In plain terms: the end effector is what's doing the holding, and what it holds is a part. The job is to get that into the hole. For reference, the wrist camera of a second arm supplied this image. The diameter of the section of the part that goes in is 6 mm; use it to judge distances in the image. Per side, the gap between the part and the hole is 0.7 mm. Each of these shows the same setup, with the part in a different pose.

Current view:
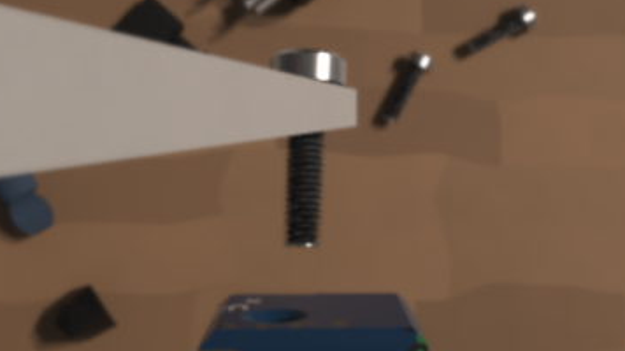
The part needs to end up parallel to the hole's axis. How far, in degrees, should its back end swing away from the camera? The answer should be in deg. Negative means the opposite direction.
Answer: -10
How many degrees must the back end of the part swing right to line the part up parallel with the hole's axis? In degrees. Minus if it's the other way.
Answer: -3
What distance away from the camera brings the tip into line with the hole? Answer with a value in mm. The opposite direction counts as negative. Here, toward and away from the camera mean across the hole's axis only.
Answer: 1.5
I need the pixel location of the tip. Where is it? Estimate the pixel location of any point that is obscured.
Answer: x=301, y=246
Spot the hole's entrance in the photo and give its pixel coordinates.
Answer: x=275, y=315

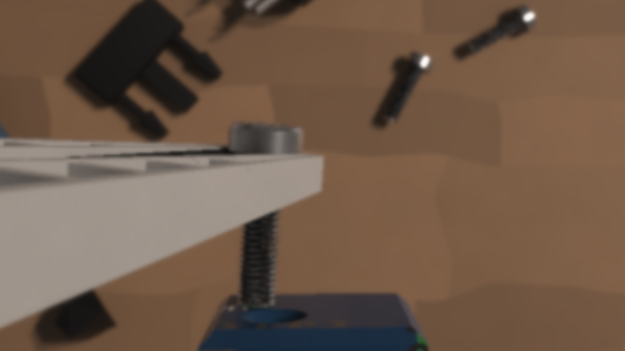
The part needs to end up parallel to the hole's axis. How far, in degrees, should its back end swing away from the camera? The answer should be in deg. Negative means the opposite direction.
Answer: 3
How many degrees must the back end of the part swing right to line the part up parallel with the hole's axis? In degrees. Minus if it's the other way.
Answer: -4
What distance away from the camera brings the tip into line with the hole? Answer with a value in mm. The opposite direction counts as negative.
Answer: -7.6
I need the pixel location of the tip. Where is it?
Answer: x=256, y=303
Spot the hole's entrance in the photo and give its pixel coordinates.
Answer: x=275, y=315

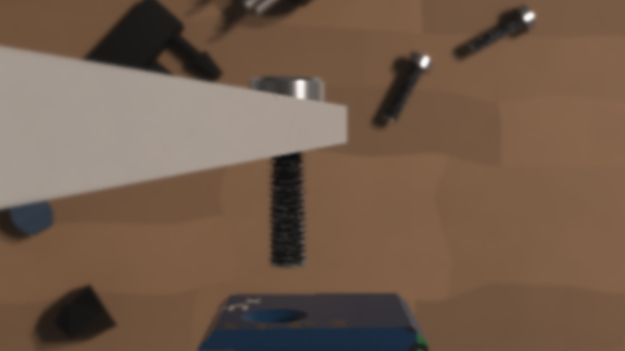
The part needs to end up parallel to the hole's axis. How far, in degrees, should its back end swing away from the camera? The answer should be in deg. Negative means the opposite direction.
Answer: 0
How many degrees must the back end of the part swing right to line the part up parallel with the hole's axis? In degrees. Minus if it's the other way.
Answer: 0
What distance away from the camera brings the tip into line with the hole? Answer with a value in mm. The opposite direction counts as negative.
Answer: -3.2
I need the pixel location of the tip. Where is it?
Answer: x=288, y=264
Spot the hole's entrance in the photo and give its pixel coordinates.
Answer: x=275, y=315

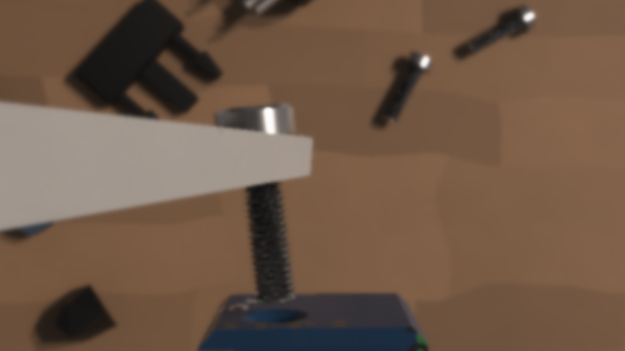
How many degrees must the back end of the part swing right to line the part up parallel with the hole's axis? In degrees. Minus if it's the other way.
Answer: 6
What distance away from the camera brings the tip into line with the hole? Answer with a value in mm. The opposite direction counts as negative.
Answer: 2.7
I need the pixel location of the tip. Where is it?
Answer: x=276, y=299
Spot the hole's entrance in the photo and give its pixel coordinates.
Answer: x=275, y=315

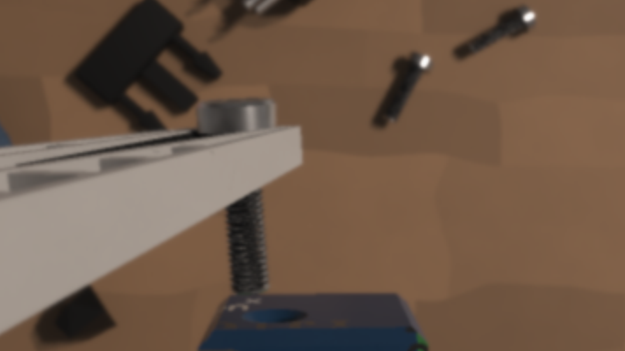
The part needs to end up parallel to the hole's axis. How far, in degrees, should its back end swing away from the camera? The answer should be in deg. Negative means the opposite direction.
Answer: 5
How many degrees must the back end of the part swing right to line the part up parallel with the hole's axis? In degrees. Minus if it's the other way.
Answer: 3
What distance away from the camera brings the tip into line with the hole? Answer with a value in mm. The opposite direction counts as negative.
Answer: -0.8
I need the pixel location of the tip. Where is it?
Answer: x=250, y=289
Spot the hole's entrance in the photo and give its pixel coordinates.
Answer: x=275, y=315

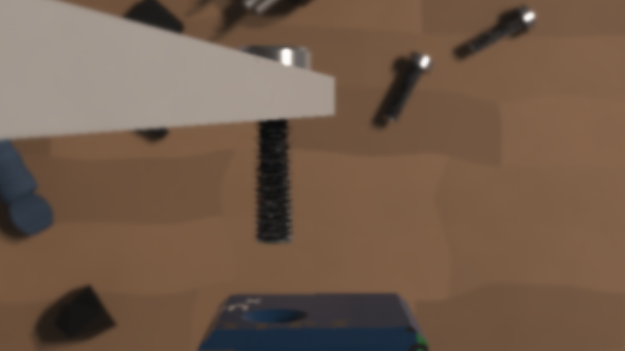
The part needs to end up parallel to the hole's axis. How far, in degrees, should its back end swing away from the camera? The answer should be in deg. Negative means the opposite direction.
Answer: 0
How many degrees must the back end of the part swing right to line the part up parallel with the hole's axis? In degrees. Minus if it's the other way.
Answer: 0
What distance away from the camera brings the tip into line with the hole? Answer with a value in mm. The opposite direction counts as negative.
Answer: 0.0
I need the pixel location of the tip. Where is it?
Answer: x=274, y=241
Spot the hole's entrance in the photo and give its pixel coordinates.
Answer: x=275, y=315

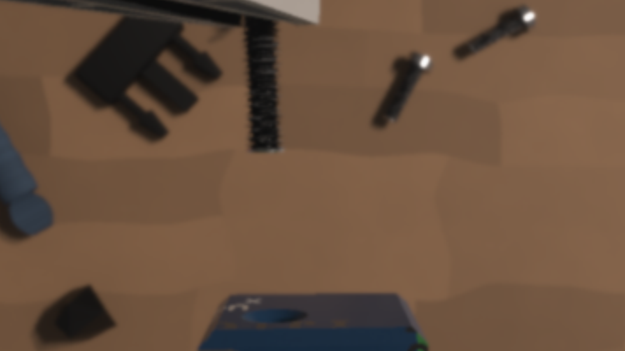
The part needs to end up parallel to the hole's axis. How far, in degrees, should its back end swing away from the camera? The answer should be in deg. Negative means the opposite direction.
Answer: 1
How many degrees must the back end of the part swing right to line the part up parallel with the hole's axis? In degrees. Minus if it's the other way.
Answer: 2
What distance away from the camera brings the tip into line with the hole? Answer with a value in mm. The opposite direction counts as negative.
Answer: -3.2
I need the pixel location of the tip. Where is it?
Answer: x=265, y=151
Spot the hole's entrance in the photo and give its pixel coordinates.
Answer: x=275, y=315

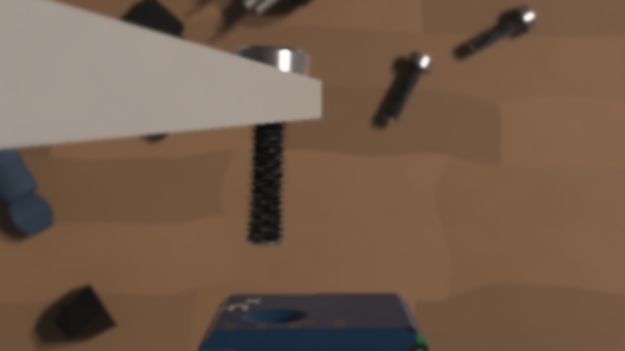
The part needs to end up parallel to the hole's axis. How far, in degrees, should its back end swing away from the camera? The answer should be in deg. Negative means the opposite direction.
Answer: -2
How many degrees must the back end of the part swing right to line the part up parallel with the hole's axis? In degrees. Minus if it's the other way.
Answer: -2
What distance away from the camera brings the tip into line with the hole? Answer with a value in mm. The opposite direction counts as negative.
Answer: 0.6
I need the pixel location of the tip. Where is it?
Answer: x=265, y=243
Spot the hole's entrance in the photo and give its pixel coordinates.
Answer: x=275, y=315
